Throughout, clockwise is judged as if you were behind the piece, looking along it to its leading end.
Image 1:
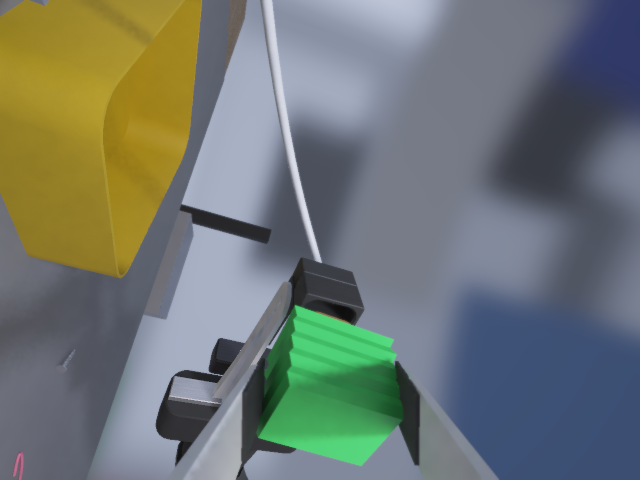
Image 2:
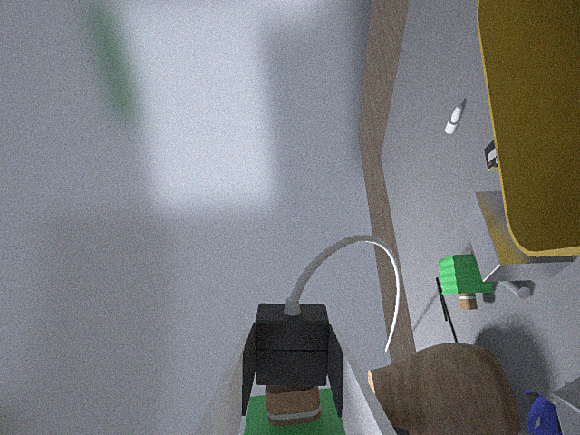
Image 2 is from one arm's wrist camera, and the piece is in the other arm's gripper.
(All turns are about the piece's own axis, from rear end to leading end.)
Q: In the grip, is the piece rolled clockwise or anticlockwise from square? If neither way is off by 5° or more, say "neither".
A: clockwise
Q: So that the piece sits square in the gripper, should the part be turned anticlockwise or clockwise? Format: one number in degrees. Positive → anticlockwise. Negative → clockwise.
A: 23
